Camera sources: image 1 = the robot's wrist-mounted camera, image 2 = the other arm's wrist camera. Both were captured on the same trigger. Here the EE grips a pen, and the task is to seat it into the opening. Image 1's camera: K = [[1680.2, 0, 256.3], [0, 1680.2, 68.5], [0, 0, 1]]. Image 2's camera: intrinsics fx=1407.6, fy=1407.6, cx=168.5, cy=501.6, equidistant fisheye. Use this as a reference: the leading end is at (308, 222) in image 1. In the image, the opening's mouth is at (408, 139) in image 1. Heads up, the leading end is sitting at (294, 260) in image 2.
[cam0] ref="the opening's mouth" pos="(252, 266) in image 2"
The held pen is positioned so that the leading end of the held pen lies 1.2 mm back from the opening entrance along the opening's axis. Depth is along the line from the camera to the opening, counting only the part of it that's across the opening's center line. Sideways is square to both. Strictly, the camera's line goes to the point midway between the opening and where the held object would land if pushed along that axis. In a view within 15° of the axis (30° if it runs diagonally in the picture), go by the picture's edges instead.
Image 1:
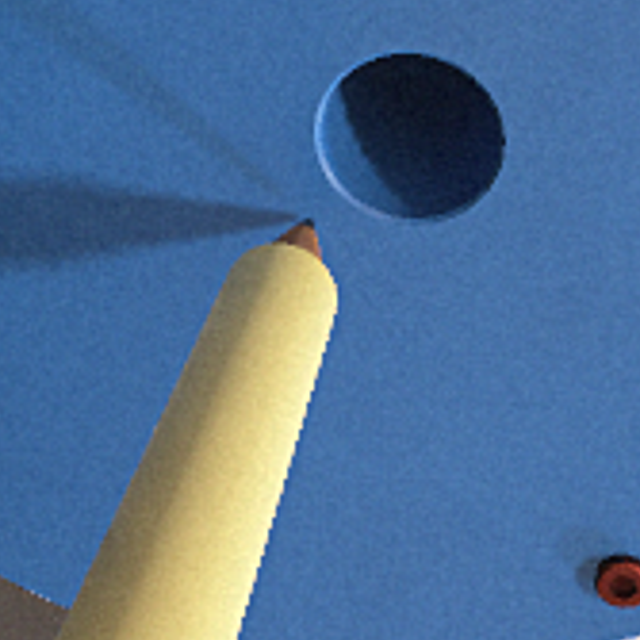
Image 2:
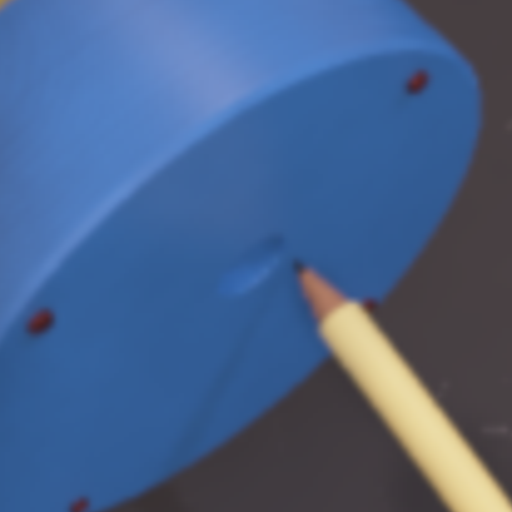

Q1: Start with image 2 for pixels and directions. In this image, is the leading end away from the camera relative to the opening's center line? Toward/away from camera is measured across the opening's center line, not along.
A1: yes

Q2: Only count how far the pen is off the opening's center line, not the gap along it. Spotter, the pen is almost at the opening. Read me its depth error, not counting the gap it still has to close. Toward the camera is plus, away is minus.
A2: -9.5 mm

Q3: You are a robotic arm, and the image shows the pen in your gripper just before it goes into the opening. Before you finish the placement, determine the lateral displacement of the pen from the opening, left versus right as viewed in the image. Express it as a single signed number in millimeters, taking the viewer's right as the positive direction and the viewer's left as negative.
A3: +6.7 mm

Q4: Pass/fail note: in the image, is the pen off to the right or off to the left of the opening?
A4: Off to the right

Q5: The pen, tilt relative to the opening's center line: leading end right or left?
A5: right

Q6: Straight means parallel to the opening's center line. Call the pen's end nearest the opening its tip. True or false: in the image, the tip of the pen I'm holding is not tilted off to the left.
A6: True

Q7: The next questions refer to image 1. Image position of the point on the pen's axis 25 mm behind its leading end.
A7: (258, 351)

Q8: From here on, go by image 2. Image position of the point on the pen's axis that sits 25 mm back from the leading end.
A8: (368, 357)

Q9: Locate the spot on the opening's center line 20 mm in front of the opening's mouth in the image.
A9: (319, 341)

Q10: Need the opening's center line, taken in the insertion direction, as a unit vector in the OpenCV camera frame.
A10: [-0.60, -0.74, 0.29]

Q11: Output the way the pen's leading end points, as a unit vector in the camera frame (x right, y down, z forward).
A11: [-0.53, -0.79, 0.31]

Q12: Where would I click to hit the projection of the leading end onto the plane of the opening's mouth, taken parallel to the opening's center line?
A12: (290, 256)

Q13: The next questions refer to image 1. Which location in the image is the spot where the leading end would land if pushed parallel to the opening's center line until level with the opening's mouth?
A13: (310, 216)

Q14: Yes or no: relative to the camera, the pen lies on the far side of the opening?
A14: Yes

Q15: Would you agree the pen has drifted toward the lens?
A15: No
